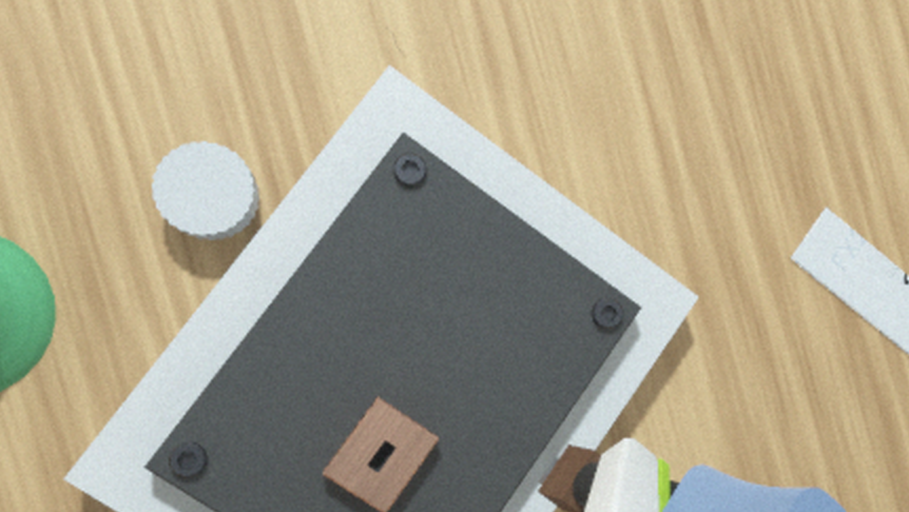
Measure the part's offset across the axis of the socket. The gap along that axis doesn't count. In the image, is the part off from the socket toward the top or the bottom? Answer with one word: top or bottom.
bottom
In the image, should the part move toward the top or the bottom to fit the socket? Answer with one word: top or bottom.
top
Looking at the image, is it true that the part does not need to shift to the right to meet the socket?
Yes
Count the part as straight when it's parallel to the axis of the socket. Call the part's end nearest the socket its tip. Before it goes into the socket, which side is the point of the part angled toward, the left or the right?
It's angled toward the left.
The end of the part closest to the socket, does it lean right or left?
It leans left.
